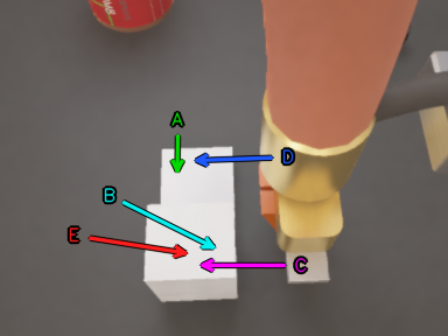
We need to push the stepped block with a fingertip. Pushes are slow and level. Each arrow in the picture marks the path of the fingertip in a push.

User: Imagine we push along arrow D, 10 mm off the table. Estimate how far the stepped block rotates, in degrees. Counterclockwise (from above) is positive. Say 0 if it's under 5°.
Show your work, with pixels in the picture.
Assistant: The push goes from [271, 157] to [197, 160].
In the picture, it goes mostly left.
The center of mass is at [196, 236]. Projected to the push's height, it's at [198, 242].
The push's line passes above the center of mass.
Pushing left, above the center of mass, turns it counterclockwise.
Answer: 25
